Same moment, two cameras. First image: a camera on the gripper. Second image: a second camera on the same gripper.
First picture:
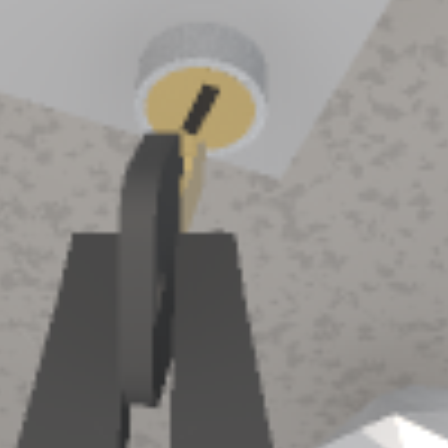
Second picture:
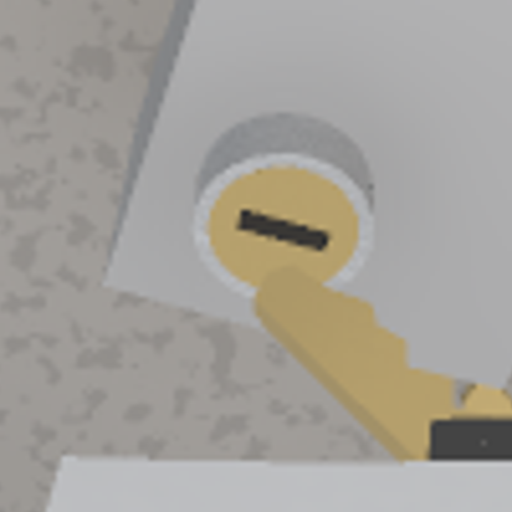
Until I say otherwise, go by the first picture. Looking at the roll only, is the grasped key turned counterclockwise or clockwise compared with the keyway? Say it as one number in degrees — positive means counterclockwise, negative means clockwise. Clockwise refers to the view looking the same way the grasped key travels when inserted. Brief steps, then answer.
Across its tip, its midline runs from (188, 150) to (205, 151)
Matched to the keyway, that would run from (189, 147) to (204, 154)
So it's rolled about 22° counterclockwise
Answer: 22
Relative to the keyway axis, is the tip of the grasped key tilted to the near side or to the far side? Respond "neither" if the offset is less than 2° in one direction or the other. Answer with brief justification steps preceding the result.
If it were straight, the grasped key would be seen about 43° from end-on
It's seen about 15° from end-on
Its back end leans 43 - 15 = 28° to the near side, so its tip points to the far side
Answer: far side
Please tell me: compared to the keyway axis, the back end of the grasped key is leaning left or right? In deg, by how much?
4° left
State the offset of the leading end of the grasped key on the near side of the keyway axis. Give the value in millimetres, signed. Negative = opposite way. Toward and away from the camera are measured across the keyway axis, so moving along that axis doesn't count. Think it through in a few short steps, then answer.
The first picture: tip at (197, 151), keyway at (200, 109)
The second picture: tip at (281, 277), keyway at (283, 230)
Let g be the gap along the axis, d the offset away from the first picture's camera, and s the offset to the right in the first picture
s ≈ 0.0 mm
In the first picture it looks 5.3 mm out along the axis: 0.66 g + 0.75 d = 5.3
In the second picture it looks 0.0 mm across the axis (right is positive): -1.0 d + 0.04 s = 0.0
Solving: g = 8.0 mm, d = 0.0 mm
Answer: 0.0
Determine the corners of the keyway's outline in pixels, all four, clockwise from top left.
(204, 83), (221, 88), (196, 135), (179, 130)
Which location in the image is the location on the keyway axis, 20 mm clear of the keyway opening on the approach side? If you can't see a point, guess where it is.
(191, 217)
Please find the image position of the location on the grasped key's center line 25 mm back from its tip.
(175, 205)
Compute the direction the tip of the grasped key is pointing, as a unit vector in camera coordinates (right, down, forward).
[0.07, -0.33, 0.94]
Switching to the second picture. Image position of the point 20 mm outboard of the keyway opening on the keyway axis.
(278, 355)
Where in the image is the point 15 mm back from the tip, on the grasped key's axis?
(361, 353)
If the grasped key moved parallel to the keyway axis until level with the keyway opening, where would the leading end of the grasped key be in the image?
(283, 230)
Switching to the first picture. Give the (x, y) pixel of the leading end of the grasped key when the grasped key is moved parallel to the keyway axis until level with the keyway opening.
(200, 109)
